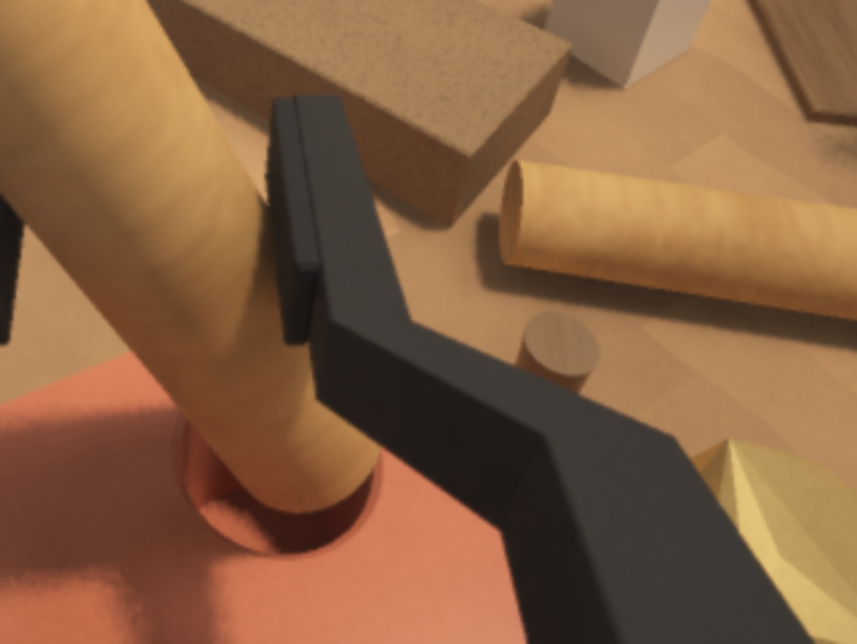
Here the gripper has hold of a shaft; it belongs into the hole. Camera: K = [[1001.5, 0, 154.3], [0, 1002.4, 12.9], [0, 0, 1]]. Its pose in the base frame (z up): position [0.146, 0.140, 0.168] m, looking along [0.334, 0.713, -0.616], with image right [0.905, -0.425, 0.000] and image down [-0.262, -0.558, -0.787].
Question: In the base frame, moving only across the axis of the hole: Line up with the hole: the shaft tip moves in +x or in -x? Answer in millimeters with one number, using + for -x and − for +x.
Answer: 2
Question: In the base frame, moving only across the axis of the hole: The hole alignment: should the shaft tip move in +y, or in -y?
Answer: +y
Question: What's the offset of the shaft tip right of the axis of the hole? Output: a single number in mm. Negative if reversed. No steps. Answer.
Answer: 3
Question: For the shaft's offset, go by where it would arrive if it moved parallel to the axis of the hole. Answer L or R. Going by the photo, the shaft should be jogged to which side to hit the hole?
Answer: L
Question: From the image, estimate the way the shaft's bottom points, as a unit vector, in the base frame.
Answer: [0.38, -0.18, -0.91]
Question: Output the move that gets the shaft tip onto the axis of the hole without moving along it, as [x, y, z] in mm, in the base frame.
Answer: [-1.8, 2.7, 0.0]
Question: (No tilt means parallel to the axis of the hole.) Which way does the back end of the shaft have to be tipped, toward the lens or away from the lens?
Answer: Away from the lens
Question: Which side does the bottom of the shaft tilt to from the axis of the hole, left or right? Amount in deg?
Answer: Right, 24 degrees
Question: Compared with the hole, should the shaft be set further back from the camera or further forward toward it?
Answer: Further back
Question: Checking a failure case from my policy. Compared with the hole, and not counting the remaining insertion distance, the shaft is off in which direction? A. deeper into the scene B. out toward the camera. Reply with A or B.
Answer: B
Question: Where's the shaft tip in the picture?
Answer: (304, 428)
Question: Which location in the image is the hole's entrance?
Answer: (276, 450)
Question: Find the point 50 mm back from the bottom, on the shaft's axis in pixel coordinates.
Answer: (133, 185)
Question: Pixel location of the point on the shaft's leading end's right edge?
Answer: (384, 432)
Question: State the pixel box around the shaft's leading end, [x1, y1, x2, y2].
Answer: [229, 353, 384, 512]
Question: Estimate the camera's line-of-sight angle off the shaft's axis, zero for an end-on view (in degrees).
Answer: 33 degrees
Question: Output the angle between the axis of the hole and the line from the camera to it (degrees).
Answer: 29 degrees
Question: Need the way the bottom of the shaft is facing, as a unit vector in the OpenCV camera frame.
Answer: [0.42, 0.71, 0.56]
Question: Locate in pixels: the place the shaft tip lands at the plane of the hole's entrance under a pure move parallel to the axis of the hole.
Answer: (298, 462)
